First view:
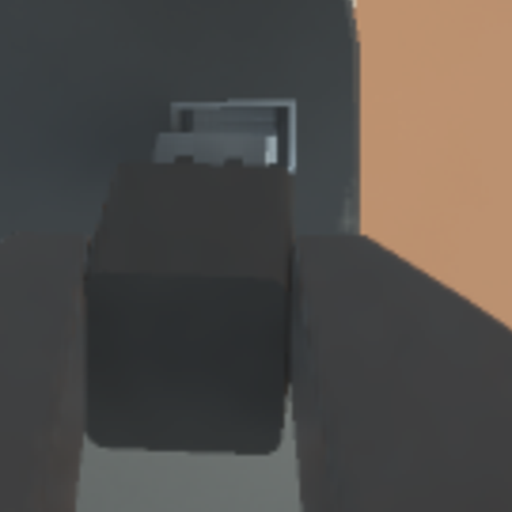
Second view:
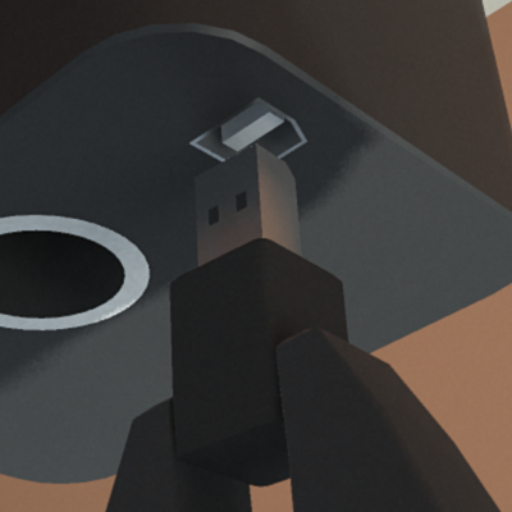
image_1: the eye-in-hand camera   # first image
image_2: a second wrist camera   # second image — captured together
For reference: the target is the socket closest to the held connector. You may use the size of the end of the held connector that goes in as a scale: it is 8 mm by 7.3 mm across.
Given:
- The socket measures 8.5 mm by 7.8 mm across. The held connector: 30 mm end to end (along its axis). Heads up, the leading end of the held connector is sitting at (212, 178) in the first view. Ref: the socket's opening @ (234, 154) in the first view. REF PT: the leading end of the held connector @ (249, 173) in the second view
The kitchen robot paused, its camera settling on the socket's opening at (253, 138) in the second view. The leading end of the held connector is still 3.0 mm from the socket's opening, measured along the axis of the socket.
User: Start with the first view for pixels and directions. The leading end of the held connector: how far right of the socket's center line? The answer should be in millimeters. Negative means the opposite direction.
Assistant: -2
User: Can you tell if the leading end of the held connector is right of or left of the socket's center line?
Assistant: Left
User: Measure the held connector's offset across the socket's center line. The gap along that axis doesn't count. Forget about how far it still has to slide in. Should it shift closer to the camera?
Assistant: Yes
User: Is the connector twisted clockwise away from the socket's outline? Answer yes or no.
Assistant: Yes
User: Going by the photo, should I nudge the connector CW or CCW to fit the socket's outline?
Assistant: Nudge it 2° CCW.
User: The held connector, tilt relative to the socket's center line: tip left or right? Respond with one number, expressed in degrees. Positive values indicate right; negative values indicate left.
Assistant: 2
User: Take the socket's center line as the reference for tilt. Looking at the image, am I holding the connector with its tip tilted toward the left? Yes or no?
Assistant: No
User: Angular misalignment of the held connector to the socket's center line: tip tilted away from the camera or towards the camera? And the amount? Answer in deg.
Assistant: Towards, 1 degree
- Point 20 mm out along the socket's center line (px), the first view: (233, 262)
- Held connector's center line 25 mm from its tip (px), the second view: (264, 406)
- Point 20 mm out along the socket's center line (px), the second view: (271, 314)
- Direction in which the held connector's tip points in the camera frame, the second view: [-0.08, -0.89, 0.45]
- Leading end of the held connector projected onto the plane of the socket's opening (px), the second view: (247, 149)
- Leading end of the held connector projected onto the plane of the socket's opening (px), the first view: (213, 164)
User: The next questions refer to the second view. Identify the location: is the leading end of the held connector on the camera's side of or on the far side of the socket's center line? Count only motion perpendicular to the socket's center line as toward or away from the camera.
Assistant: Far side
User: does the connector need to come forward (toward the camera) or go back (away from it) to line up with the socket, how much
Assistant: forward, 2 mm
